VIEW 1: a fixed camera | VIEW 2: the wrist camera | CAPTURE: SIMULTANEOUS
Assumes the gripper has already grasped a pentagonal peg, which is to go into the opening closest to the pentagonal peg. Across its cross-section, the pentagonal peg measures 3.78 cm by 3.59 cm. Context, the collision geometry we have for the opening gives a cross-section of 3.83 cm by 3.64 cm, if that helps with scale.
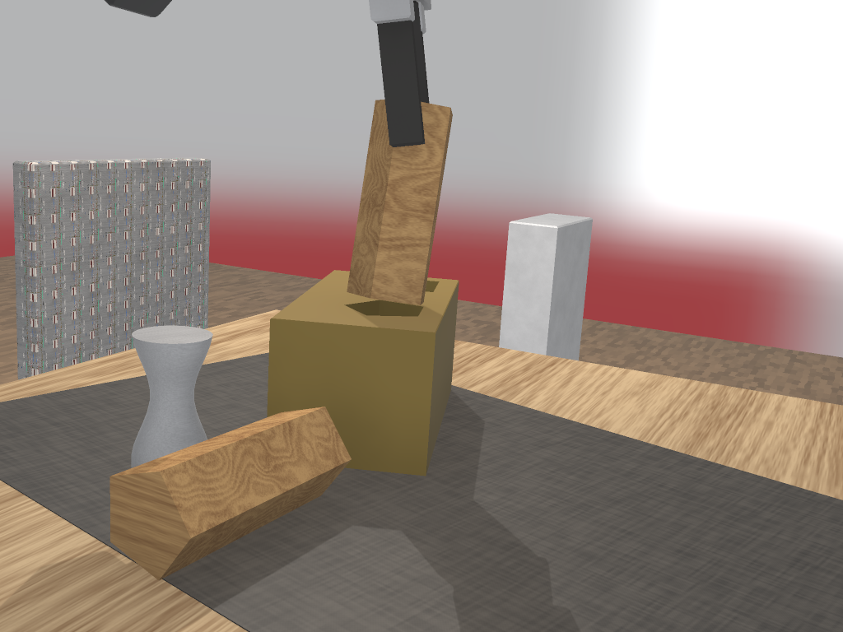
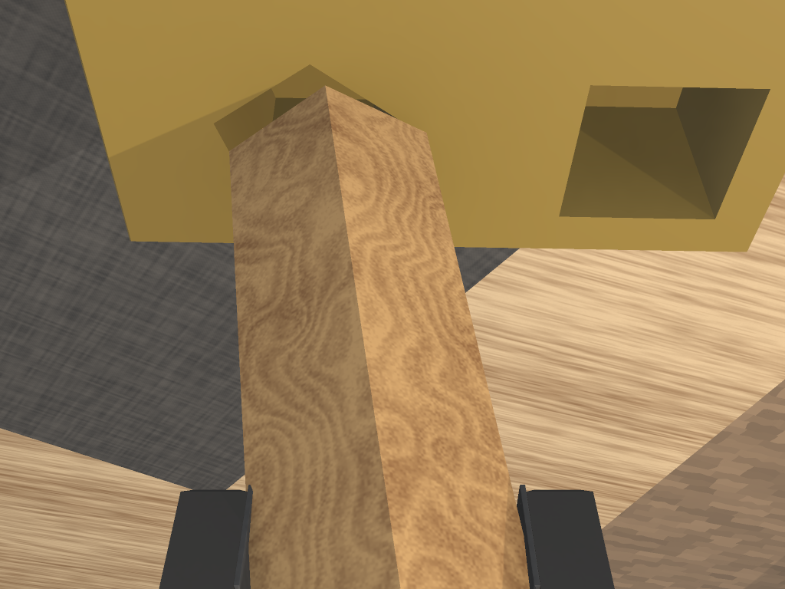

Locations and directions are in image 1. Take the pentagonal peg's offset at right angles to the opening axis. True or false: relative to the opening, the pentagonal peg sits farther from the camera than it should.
True

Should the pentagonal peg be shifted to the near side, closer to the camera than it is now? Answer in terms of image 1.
Yes

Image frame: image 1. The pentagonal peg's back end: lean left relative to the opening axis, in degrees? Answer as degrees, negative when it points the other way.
-5.4

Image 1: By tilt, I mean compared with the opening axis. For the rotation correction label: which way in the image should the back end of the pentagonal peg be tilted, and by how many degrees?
Left, 5.4°

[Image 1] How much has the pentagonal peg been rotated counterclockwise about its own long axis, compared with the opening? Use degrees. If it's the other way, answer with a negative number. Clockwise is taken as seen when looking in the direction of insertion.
1.5

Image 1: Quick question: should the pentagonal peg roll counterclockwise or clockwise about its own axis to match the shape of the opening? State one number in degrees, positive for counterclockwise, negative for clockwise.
-1.5

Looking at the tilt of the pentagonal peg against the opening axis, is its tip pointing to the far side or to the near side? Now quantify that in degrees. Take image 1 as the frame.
Near side, 7.4°

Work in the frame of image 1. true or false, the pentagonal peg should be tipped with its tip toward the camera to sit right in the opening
false
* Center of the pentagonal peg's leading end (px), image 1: [388, 298]
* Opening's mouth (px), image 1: [386, 308]
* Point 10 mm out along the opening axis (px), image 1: [387, 287]
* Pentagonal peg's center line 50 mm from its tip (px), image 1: [404, 192]
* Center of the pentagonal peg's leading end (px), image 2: [330, 164]
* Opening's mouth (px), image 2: [313, 150]
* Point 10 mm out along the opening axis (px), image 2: [311, 184]
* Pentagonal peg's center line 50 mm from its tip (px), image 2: [361, 383]
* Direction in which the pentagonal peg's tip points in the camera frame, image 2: [-0.14, -0.80, 0.59]
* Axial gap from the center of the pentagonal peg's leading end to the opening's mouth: 4.1 mm
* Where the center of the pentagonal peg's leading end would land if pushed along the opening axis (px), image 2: [331, 151]
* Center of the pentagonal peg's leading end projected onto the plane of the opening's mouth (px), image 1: [387, 307]

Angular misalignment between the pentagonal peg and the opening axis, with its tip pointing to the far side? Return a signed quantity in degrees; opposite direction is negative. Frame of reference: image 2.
-3.7

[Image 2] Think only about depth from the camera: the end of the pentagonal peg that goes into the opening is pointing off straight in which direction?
Toward the camera
